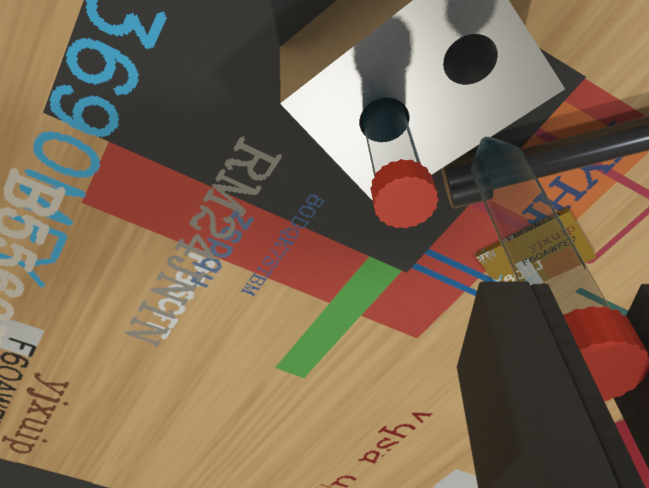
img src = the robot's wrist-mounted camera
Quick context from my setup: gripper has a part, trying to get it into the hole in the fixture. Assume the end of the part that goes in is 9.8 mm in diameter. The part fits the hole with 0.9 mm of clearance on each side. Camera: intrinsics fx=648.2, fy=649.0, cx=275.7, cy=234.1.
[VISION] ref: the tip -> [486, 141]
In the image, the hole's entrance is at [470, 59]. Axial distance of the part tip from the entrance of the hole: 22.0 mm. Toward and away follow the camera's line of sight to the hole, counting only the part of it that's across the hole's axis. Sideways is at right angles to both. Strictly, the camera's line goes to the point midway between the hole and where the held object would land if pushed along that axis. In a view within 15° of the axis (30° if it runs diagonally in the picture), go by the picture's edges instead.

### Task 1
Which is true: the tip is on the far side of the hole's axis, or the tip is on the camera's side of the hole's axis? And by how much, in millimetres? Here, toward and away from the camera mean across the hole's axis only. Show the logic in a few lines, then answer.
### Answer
Tip at [486, 141], hole at [470, 59]
Gap along the axis ≈ 22.0 mm
Pushed straight in, it lands at [461, 90]
Its miss has a component of 22.5 px away from the camera
Scale that way ≈ 3.97 px/mm
Offset = 22.5 / 3.97 = 5.7 mm
Answer: far side, 5.7 mm
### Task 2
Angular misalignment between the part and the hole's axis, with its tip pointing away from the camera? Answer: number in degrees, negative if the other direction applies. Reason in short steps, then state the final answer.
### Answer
If it were straight, the part would be seen about 35° from end-on
It's seen about 35° from end-on
Its tail end leans 35 - 35 = 0°
Answer: 0
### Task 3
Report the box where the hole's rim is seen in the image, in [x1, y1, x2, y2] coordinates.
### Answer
[443, 33, 497, 84]
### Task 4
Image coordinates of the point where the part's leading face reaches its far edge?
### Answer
[488, 146]
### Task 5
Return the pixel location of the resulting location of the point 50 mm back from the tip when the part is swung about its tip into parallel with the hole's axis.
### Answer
[578, 331]
